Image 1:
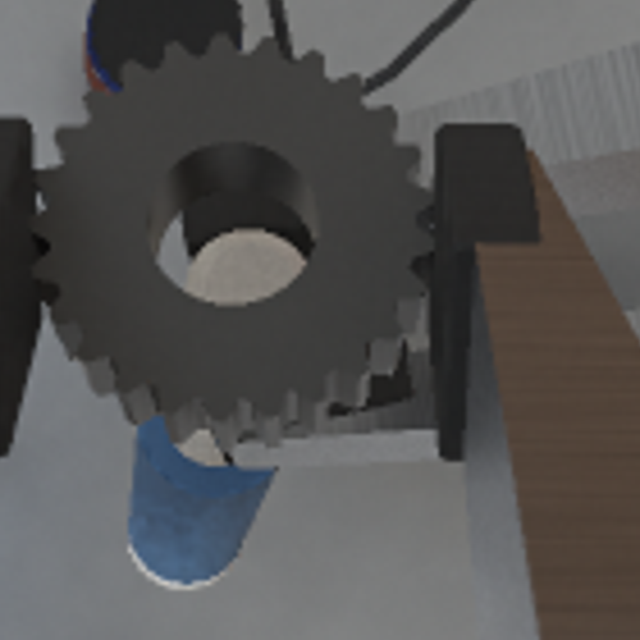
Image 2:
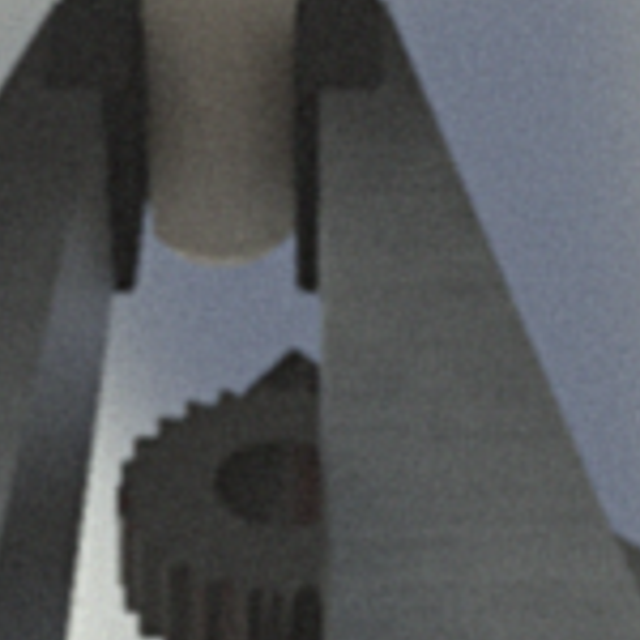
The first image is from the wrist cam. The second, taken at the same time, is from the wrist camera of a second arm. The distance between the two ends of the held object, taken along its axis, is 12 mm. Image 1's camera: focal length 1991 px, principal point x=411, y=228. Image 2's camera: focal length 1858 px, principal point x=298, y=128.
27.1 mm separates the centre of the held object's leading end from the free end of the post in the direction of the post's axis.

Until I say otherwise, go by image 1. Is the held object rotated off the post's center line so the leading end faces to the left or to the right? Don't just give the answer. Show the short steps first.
Leading end at x=237, y=264
10 mm back along its center line: x=233, y=228
If it were straight, that would be at x=246, y=229
The difference has a component of 12.5 px to the left
At about 12.71 px/mm, that's 12.5 / 12.71 = 1.0 mm
Its back end leans asin(1.0 / 10) = 6° that way, so its leading end points to the right
Answer: right
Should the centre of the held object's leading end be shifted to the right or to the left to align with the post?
right
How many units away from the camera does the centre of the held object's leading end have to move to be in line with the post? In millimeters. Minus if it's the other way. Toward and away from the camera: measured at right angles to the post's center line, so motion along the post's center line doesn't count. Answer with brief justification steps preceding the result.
Image 1: leading end at x=237, y=264, post at x=251, y=285
Image 2: leading end at x=283, y=482, post at x=223, y=244
Let g be the gap along the axis, d the offset away from image 1's camera, and s the offset to the right in image 1
s ≈ -1.7 mm
In image 1 it looks 1.4 mm out along the axis: 0.28 g + 0.96 d + 0.01 s = 1.4
In image 2 it looks 22.7 mm out along the axis: 0.9 g + 0.15 d + 0.41 s = 22.7
Solving: g = 27.1 mm, d = -6.4 mm
Answer: 6.4
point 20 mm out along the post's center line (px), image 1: x=267, y=225
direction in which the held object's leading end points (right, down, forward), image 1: [-0.05, 0.30, 0.95]
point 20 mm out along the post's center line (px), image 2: x=227, y=440
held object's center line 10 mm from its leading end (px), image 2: x=281, y=563
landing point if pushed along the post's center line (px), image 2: x=282, y=225
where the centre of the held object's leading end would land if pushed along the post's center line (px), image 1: x=219, y=342
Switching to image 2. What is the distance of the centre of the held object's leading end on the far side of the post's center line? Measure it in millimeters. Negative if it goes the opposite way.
3.8
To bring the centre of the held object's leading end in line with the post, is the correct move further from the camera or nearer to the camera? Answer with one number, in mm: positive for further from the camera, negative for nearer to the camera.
-3.8
